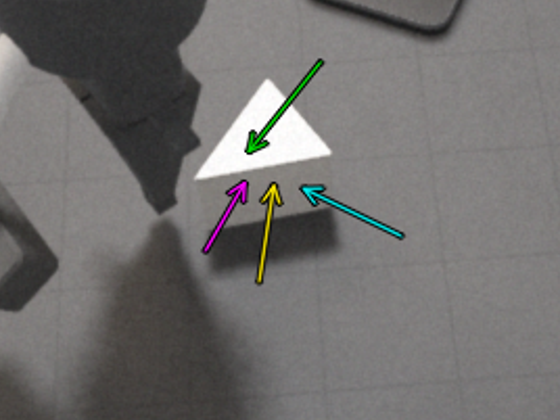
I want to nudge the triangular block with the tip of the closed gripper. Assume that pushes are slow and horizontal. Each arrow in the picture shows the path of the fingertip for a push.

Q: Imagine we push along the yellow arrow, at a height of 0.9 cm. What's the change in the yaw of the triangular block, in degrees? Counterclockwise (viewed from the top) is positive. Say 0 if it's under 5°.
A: 0
